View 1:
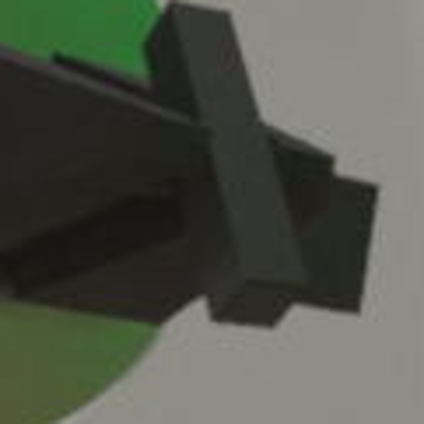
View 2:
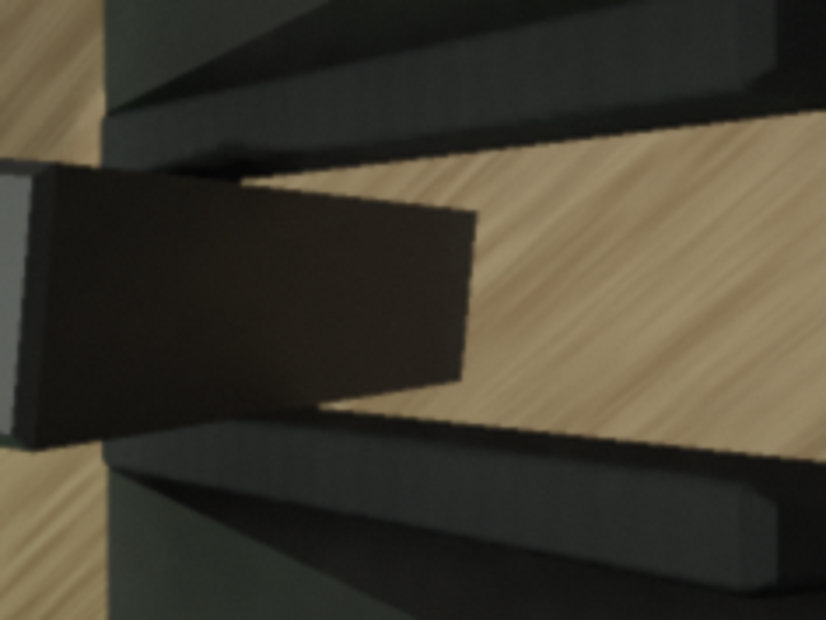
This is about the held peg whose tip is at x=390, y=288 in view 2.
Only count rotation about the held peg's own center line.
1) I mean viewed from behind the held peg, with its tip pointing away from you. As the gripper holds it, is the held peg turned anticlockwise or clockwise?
Clockwise
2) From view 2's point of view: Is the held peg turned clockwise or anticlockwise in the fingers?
Clockwise
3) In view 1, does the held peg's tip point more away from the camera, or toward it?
Toward
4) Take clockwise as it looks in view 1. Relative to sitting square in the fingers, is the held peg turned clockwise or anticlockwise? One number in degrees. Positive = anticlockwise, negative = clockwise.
5.9
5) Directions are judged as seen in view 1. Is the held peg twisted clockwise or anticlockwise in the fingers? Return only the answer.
Anticlockwise
